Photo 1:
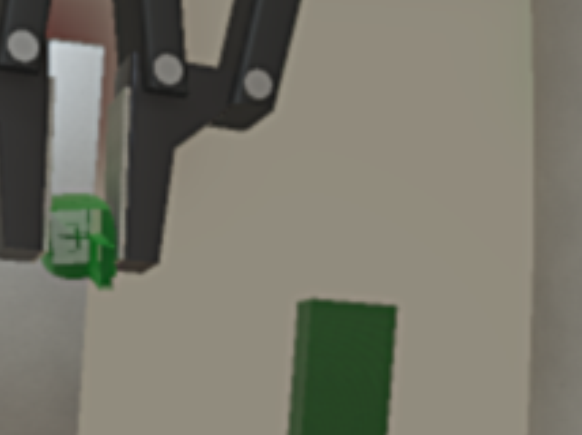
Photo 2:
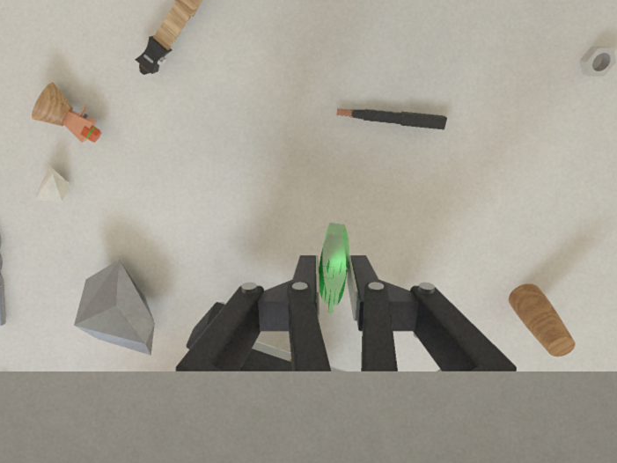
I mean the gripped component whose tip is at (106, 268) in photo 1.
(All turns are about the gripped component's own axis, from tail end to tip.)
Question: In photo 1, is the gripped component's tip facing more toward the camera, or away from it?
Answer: toward
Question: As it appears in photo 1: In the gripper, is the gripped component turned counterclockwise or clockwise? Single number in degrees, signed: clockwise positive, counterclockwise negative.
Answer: -10
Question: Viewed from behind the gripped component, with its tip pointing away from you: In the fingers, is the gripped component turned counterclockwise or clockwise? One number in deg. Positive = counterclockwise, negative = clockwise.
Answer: -10
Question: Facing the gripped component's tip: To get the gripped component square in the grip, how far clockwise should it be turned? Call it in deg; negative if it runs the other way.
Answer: 10
